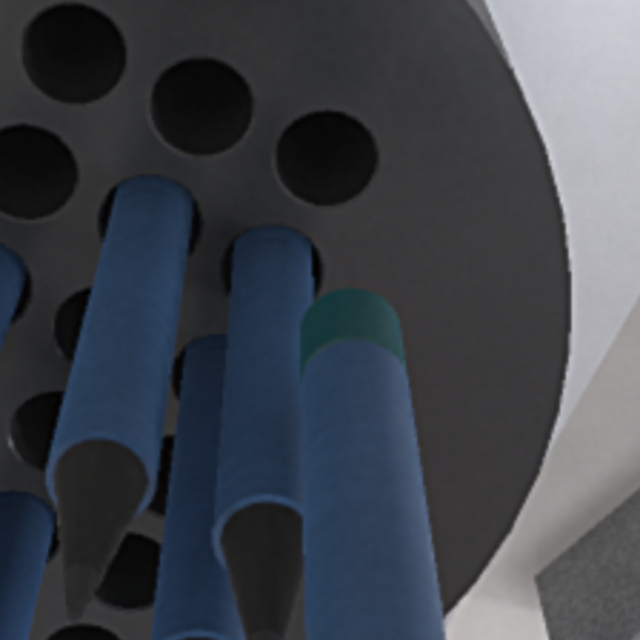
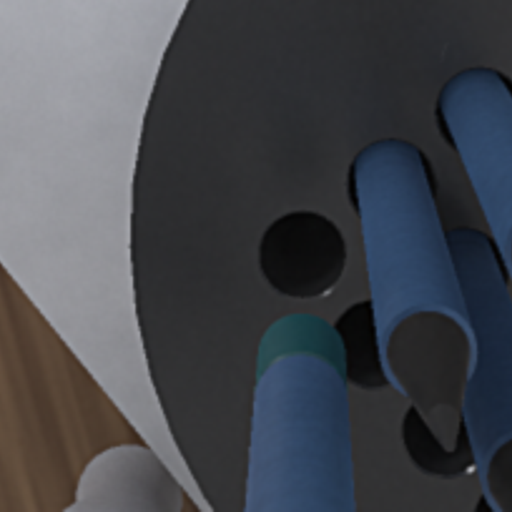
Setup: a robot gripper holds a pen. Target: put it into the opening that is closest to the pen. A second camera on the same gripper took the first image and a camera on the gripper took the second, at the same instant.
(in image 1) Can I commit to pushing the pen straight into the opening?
No. Move the pen 1 mm left and 2 mm toward the camera. Then push it straight in.

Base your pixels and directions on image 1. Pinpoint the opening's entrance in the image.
(325, 160)

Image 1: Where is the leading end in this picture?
(349, 328)

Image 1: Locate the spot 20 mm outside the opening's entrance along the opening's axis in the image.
(330, 228)

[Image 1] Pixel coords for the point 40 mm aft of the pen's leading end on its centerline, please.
(370, 575)

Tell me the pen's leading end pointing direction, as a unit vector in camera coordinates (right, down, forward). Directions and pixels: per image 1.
[0.00, -0.39, 0.92]

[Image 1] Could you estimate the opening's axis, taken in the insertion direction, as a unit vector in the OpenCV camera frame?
[0.00, -0.40, 0.92]

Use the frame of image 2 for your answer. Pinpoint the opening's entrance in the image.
(302, 255)

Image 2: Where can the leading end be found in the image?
(301, 353)

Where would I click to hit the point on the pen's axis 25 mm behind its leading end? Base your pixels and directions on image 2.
(300, 466)

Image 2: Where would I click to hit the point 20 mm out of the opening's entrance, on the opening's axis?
(303, 311)

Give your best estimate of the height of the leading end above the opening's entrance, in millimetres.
39 mm

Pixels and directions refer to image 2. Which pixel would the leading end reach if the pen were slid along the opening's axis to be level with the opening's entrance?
(301, 236)

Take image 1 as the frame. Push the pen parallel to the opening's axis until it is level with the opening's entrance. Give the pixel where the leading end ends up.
(337, 178)
